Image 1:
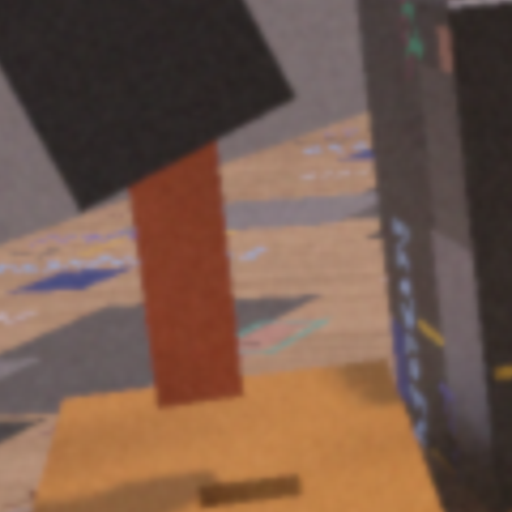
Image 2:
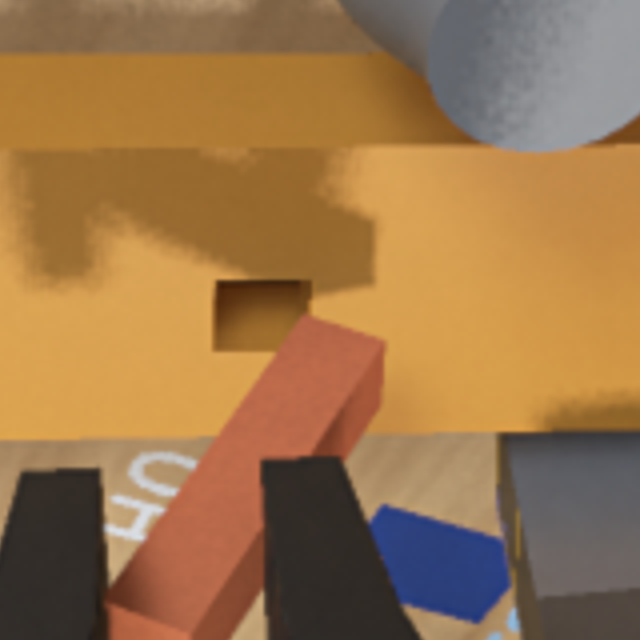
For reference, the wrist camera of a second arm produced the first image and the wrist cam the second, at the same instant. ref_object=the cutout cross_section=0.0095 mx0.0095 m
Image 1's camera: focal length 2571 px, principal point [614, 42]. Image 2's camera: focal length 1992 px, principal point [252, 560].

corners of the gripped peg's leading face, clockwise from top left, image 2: [304, 313], [385, 340], [381, 405], [302, 378]
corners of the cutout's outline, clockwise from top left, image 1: [200, 485], [298, 472], [302, 494], [200, 508]
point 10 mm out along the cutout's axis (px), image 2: [268, 388]
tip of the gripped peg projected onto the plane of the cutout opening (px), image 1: [208, 478]
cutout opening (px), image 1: [250, 489]
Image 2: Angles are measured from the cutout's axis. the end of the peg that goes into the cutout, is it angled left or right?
right
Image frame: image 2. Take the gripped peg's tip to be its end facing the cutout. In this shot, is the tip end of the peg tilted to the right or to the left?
It's tilted to the right.
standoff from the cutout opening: 10 mm
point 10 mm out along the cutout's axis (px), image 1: [239, 387]
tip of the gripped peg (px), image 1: [197, 374]
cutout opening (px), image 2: [262, 317]
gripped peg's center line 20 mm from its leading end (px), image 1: [177, 212]
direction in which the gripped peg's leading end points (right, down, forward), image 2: [0.44, -0.67, 0.59]
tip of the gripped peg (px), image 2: [343, 359]
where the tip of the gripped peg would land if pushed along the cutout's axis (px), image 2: [334, 286]
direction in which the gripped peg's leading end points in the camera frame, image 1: [0.00, 0.83, 0.55]
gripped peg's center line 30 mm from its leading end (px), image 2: [198, 574]
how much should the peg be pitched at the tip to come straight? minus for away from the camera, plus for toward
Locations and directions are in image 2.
+4°
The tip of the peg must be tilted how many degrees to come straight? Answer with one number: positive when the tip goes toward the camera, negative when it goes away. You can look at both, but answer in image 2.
+4°
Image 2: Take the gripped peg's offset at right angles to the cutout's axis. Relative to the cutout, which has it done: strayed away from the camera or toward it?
toward
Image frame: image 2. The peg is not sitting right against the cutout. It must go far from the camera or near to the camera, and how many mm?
Far from the camera, by 3 mm.
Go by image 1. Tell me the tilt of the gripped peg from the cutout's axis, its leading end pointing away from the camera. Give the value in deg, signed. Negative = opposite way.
30
